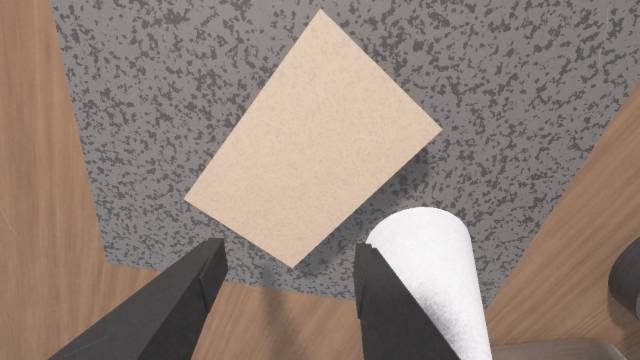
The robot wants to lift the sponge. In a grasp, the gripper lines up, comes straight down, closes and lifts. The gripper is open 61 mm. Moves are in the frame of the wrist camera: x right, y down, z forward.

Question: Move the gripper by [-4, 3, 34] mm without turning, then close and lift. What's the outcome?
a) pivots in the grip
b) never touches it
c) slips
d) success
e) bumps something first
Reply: c

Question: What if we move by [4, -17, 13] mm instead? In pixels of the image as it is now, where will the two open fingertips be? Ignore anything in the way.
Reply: [243, 215] and [359, 219]

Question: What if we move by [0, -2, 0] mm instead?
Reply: [226, 251] and [354, 255]

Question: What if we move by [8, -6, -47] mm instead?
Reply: [198, 275] and [399, 283]
